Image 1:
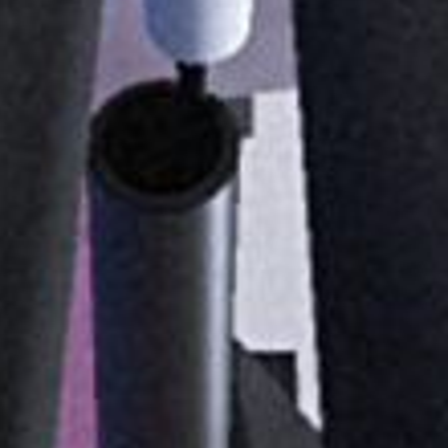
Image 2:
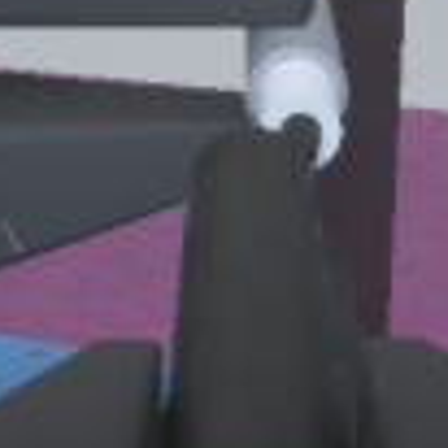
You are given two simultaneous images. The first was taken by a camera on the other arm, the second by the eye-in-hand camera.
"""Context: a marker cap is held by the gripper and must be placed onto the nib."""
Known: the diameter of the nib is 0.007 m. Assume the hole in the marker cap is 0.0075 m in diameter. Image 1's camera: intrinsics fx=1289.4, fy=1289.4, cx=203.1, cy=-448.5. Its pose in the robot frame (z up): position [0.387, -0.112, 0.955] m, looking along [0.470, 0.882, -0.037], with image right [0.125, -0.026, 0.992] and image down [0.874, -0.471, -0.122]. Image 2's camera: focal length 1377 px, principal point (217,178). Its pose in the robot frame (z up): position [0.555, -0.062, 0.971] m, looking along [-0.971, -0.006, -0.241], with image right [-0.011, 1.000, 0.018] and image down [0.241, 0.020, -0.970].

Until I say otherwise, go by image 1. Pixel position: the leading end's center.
(163,139)
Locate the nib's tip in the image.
(195,85)
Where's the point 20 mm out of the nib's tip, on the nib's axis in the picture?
(191,282)
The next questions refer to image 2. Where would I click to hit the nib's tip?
(303,159)
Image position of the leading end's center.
(252,184)
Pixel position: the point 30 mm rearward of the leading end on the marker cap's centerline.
(253,391)
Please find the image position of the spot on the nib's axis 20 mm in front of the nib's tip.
(315,278)
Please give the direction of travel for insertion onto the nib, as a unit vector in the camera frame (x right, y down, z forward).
[0.02, -0.38, 0.93]
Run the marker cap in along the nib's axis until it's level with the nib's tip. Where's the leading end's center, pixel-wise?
(252,183)
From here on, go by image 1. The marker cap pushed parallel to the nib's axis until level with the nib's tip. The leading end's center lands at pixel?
(163,137)
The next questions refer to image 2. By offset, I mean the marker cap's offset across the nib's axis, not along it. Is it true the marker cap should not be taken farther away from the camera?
Yes
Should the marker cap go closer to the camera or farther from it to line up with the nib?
Closer
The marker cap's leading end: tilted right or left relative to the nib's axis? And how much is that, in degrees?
0 degrees
